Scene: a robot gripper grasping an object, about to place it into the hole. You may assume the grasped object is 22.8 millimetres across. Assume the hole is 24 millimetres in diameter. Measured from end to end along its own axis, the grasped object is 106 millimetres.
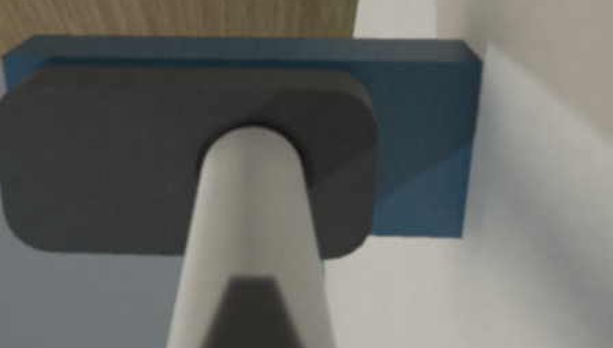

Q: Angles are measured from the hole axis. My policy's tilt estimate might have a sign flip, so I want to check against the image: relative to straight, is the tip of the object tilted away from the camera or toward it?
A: The tip is tilted away from the camera.
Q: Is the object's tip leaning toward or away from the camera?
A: It's leaning away from the camera.
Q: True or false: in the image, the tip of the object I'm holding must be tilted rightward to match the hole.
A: True
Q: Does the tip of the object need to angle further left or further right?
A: Further right
